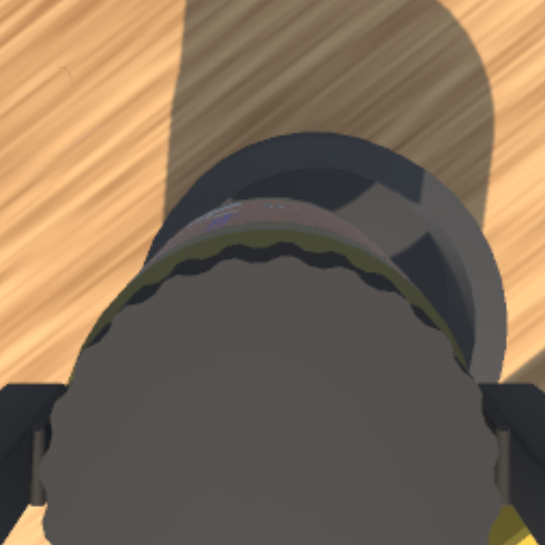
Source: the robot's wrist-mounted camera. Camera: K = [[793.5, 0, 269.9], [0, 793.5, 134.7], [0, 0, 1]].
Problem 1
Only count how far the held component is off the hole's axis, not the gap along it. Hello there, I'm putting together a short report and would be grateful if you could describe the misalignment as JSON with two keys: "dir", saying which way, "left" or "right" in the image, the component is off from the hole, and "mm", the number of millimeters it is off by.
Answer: {"dir": "left", "mm": 10}
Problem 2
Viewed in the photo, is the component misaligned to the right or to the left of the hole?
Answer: Left
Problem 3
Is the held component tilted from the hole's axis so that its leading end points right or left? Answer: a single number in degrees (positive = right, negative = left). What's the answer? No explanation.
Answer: -1
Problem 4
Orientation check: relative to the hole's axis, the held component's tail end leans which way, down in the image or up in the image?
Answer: down
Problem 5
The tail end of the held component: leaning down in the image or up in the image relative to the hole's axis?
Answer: down
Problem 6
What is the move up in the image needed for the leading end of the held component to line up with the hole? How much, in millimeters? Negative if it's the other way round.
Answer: +1
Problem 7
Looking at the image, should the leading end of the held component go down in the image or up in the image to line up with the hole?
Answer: up
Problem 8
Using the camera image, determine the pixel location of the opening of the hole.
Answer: (319, 323)
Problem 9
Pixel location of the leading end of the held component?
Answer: (270, 332)
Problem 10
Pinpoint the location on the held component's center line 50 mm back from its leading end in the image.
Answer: (270, 423)
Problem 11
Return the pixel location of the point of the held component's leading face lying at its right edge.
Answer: (396, 332)
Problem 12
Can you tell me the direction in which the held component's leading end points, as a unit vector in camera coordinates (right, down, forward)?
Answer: [0.00, 0.00, 1.00]
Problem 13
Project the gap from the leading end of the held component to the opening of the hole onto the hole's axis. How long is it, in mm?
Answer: Unclear from nearly end-on: about 0 to 12 mm. A side view would help.
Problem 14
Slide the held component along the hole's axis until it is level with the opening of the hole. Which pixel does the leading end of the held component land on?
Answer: (270, 327)
